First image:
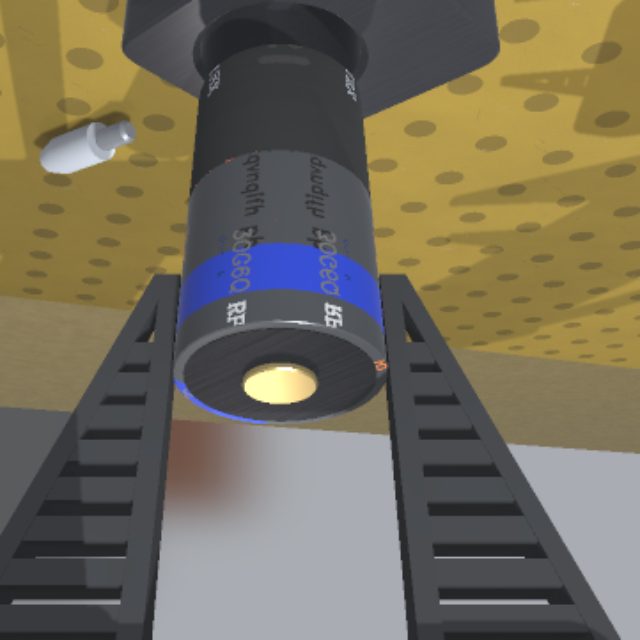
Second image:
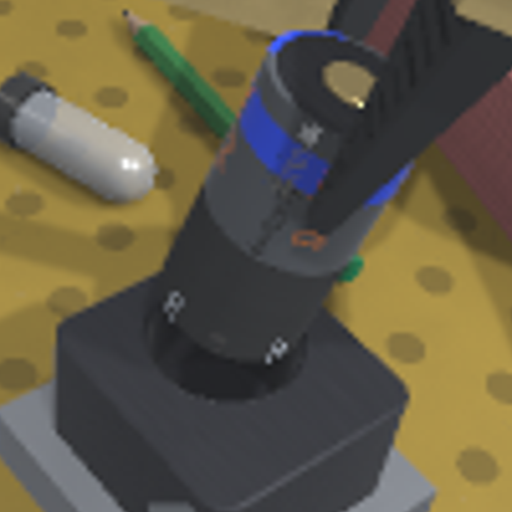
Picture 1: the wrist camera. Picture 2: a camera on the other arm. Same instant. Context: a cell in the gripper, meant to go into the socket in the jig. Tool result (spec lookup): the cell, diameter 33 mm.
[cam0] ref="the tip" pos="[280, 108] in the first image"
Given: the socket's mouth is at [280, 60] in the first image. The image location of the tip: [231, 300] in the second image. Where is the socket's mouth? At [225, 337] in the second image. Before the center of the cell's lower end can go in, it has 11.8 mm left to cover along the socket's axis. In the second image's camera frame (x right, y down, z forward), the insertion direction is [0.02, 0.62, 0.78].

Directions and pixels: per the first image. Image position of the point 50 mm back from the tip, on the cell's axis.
[280, 318]

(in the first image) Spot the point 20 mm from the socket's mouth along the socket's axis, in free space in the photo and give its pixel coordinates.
[279, 143]

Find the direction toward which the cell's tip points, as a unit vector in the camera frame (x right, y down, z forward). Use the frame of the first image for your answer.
[0.00, -0.77, 0.64]

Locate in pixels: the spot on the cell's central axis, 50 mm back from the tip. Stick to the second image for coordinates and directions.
[328, 130]

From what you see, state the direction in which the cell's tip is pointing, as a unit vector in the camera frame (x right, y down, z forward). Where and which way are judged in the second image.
[-0.23, 0.57, 0.79]

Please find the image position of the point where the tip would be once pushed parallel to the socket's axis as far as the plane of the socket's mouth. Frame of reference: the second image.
[225, 337]

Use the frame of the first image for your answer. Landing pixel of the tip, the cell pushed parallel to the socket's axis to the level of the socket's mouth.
[280, 59]

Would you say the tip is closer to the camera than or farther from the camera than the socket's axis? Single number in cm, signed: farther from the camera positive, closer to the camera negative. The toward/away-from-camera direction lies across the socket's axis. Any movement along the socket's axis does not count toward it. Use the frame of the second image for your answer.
0.00

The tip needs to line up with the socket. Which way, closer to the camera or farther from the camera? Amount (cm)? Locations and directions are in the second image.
0.00 cm

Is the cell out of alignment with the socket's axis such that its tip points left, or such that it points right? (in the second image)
left

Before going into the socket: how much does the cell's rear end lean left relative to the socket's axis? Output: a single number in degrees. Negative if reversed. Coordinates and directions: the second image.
-15

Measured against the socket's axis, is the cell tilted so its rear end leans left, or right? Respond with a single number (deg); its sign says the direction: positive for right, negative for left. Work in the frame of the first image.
1
